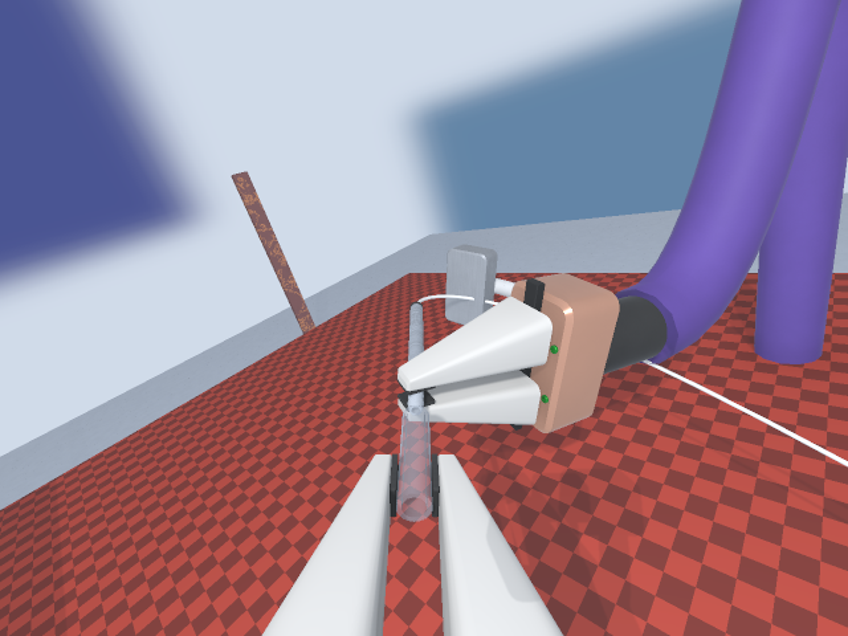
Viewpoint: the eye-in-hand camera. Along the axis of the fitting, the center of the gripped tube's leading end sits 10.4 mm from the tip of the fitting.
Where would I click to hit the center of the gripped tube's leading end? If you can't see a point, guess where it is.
[415, 416]
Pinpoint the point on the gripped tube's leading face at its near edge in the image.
[415, 404]
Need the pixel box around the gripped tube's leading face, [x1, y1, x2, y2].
[402, 404, 429, 427]
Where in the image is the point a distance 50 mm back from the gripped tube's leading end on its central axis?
[414, 500]
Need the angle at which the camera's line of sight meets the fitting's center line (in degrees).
39°
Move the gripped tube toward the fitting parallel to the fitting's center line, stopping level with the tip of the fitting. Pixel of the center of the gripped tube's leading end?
[415, 402]
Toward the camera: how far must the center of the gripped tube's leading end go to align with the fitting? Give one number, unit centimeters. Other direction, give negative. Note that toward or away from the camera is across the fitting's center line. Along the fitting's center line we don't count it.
-0.51
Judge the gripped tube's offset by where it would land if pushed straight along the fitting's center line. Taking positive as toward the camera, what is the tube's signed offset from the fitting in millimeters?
+5.1 mm
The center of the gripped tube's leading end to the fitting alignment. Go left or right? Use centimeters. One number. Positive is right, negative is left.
-0.01
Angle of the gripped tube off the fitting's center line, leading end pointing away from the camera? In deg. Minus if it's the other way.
5
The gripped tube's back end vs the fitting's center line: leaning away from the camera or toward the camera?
toward
